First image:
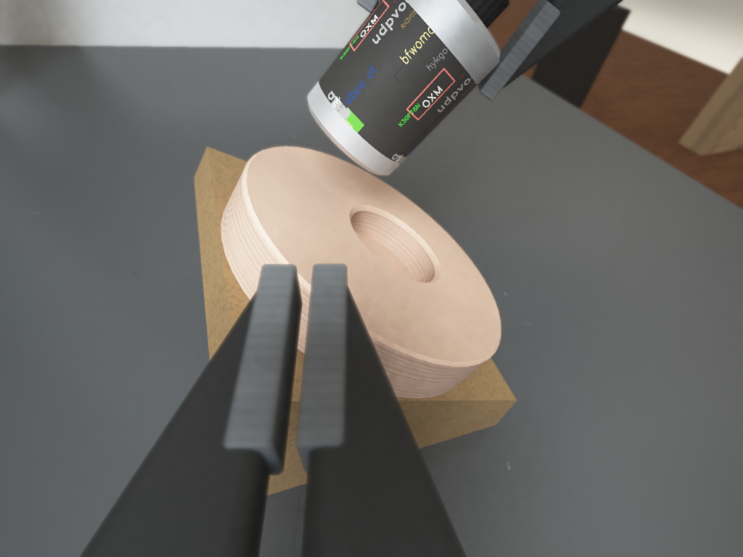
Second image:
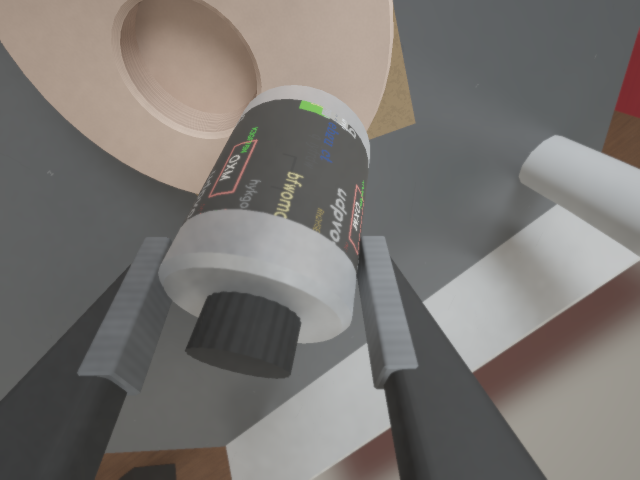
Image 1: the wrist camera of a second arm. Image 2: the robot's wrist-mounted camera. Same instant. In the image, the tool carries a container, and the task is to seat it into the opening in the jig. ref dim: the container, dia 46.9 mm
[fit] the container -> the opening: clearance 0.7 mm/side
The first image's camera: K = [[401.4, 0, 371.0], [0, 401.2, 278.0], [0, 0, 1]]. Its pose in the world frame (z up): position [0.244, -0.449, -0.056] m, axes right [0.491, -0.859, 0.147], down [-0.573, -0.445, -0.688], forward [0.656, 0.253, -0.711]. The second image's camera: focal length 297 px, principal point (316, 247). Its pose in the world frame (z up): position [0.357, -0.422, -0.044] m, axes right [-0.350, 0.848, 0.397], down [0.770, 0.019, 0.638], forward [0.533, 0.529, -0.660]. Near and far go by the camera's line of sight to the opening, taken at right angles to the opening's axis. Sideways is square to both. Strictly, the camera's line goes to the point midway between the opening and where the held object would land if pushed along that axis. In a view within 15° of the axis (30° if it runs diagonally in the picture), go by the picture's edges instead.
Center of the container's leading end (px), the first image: (348, 138)
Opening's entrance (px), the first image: (397, 241)
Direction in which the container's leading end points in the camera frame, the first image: [-0.68, 0.60, 0.43]
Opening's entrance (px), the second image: (191, 78)
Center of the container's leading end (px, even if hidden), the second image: (304, 148)
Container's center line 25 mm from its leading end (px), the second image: (288, 199)
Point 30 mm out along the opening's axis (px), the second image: (167, 125)
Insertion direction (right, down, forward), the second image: [0.01, -0.82, 0.57]
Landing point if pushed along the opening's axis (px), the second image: (306, 109)
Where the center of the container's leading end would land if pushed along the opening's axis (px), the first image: (320, 183)
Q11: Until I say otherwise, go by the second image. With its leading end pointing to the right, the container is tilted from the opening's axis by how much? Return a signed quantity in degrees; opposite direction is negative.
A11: 8
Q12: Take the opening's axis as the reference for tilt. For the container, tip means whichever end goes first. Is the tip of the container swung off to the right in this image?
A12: Yes.
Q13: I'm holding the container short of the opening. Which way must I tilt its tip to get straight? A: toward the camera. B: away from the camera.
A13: B
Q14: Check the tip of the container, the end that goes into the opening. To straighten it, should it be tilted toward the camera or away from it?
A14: Away from it
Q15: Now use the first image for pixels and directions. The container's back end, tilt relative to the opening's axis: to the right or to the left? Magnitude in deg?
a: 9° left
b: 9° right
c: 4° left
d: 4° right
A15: b
